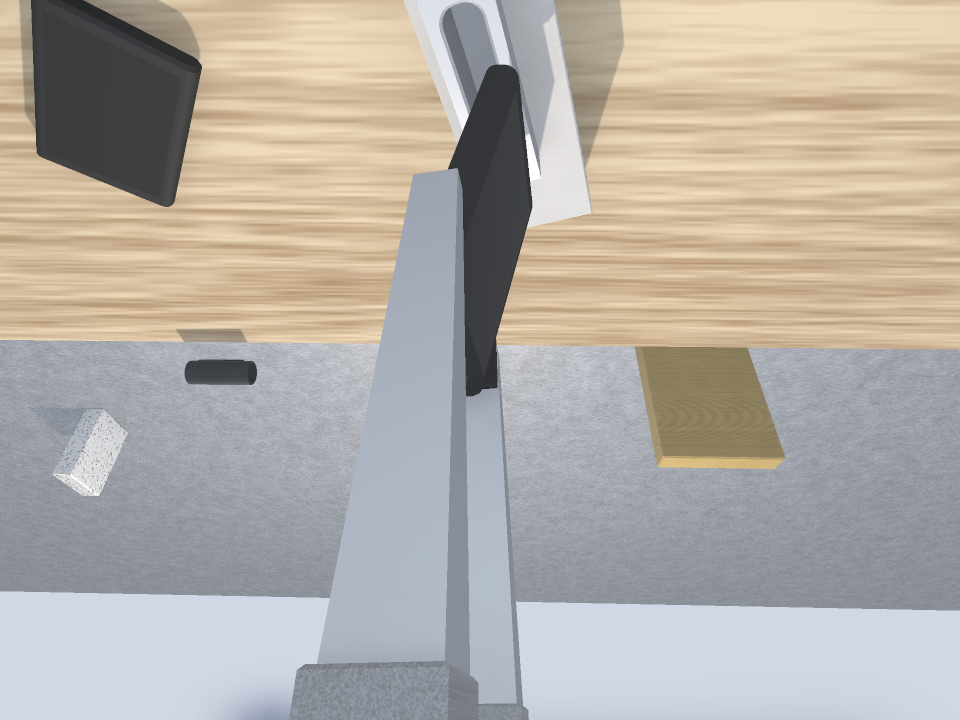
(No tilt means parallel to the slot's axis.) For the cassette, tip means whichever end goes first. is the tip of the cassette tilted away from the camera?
no

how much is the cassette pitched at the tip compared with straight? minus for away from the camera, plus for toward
+8°

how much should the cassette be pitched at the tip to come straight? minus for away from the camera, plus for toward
-8°

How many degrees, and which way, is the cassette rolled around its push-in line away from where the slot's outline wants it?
9° clockwise.

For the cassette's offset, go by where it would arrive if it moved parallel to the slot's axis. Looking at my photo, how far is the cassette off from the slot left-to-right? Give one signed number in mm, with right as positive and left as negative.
+7.4 mm

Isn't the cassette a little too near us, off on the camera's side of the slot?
No

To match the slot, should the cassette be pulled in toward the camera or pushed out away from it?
Pulled in

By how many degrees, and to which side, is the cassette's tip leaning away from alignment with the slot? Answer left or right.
13 degrees, right
